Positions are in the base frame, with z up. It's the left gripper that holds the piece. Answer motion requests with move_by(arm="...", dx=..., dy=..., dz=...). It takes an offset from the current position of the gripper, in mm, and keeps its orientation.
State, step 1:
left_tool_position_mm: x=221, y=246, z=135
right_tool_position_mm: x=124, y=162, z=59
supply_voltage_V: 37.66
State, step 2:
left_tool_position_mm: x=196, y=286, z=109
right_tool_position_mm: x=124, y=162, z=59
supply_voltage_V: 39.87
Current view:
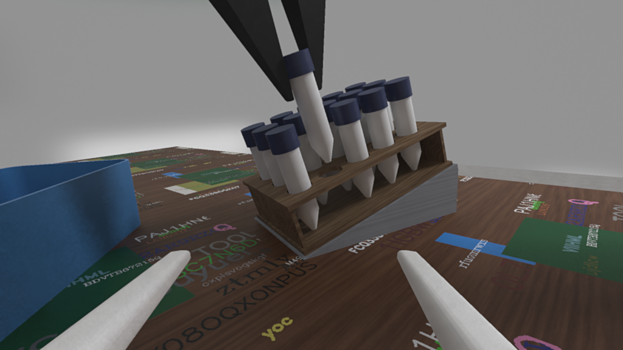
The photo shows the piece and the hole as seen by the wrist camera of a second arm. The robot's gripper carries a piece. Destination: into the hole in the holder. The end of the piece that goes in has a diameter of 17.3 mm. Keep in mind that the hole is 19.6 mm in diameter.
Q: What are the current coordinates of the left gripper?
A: x=196, y=286, z=109
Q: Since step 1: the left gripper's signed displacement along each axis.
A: x=-25, y=40, z=-26
